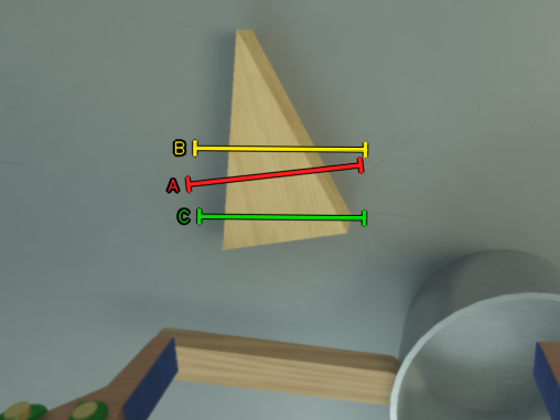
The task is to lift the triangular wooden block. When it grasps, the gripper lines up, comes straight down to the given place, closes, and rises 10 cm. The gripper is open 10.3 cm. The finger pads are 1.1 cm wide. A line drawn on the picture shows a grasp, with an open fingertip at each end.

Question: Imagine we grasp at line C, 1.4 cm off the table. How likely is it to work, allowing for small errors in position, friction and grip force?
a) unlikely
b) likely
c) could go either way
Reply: b
